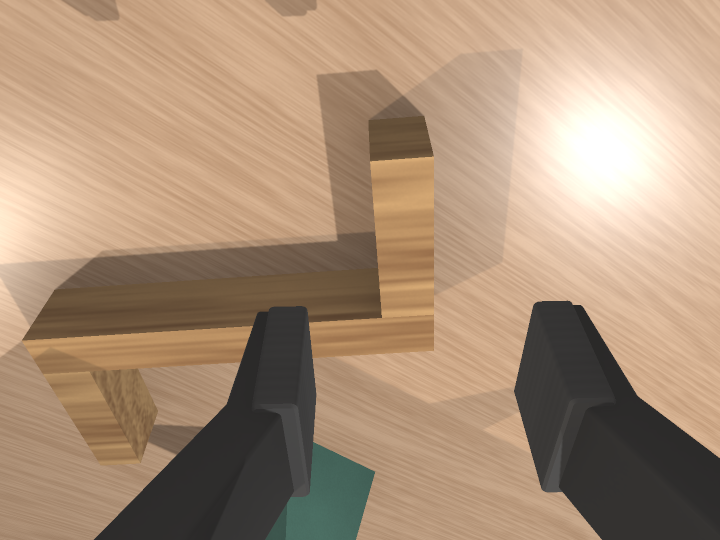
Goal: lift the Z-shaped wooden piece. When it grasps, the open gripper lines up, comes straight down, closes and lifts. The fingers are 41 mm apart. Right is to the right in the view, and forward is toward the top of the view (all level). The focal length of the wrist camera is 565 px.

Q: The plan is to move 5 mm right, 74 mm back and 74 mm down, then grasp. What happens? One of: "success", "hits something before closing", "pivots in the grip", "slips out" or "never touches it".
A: hits something before closing

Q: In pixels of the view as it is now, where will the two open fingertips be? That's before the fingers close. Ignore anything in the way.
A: (347, 345) and (455, 343)

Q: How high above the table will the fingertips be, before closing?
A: 20 mm

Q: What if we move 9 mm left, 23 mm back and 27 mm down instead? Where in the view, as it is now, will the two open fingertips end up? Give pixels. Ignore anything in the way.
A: (290, 337) and (448, 334)
